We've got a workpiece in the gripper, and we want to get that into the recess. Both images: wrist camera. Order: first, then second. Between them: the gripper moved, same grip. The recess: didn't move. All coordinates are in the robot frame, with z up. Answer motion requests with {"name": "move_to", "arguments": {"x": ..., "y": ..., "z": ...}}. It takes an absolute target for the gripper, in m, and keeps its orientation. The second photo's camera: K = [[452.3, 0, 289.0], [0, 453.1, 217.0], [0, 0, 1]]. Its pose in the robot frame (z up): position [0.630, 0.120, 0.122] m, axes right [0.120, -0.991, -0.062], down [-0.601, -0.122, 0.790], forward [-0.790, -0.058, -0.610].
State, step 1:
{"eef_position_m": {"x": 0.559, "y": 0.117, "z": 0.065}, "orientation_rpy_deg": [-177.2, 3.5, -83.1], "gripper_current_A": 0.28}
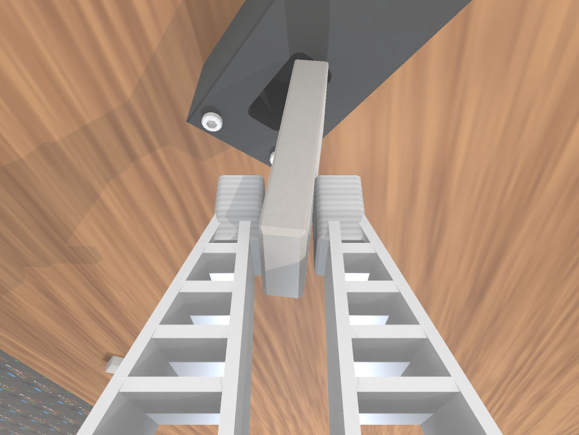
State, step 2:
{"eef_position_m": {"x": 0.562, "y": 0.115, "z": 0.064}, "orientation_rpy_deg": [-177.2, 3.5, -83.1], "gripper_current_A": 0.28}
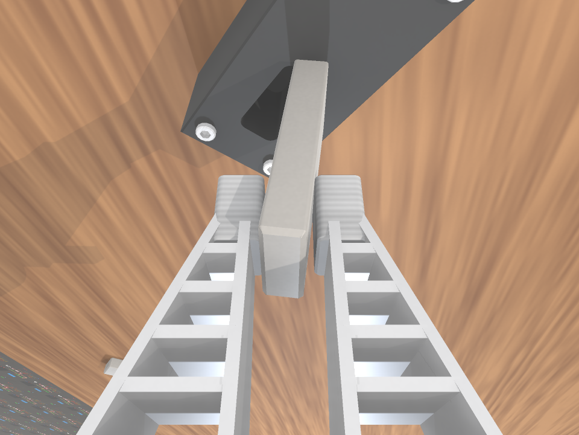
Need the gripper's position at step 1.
{"x": 0.559, "y": 0.117, "z": 0.065}

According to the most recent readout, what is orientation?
[-177.2, 3.5, -83.1]

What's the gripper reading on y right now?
0.115 m
